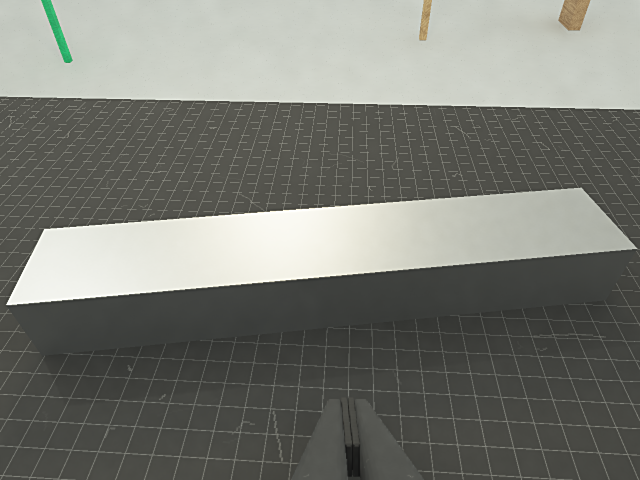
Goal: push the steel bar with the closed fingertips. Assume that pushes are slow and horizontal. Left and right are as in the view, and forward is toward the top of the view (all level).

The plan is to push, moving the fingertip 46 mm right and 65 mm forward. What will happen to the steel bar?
It slides, and turns counterclockwise by about 10° (seen from above).

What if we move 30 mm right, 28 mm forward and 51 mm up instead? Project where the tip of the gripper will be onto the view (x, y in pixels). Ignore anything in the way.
(456, 222)

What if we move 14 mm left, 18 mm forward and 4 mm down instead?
(302, 366)

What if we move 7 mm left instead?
(324, 410)
